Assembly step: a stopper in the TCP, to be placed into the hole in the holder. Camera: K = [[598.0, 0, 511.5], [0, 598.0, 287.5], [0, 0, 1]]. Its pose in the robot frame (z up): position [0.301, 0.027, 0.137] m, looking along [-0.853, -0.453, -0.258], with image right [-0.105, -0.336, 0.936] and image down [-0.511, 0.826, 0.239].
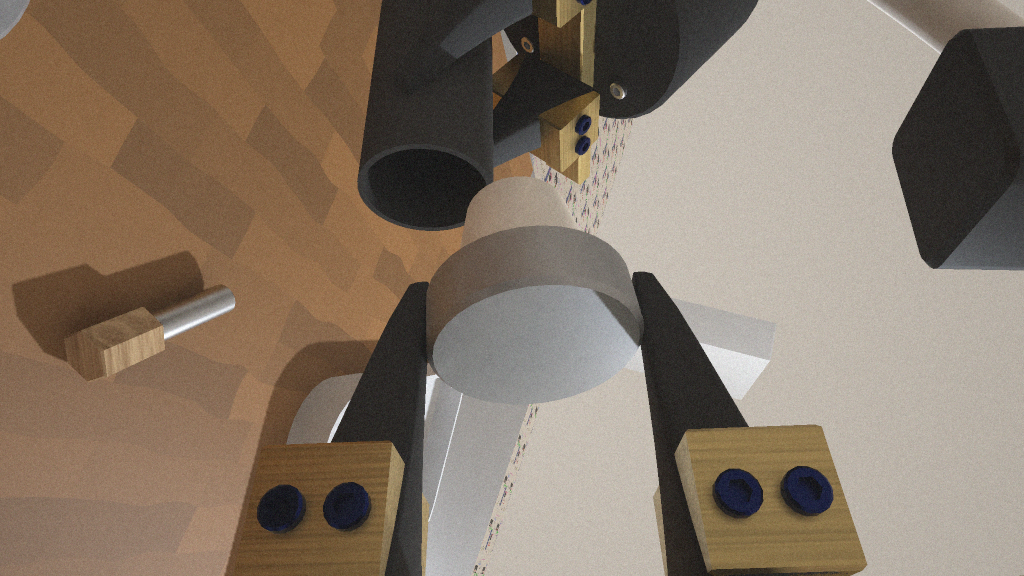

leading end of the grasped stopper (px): (516, 215)
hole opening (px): (426, 191)
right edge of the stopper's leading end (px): (564, 214)
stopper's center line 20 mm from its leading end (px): (527, 291)
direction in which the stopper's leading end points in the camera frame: [-0.10, -0.76, 0.64]
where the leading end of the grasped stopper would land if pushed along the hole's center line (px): (514, 171)
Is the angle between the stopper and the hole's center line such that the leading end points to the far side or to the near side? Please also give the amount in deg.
far side, 10 degrees
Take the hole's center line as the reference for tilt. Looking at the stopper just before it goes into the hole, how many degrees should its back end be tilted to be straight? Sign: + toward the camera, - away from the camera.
-10°
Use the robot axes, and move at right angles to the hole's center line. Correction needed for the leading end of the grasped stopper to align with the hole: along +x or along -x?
-x
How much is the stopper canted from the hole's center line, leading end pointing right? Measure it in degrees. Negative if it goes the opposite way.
-4
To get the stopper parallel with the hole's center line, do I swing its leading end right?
yes
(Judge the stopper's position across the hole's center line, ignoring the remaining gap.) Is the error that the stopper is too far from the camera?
No
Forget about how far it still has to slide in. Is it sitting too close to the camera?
Yes
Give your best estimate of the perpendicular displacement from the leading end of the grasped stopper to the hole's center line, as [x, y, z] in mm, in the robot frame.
[-3.9, 7.0, -18.4]
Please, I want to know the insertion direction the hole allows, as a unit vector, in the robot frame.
[0.02, -0.93, -0.36]
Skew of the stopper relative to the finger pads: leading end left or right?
left
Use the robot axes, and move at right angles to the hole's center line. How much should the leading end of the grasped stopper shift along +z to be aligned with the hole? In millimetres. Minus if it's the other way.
-18.4
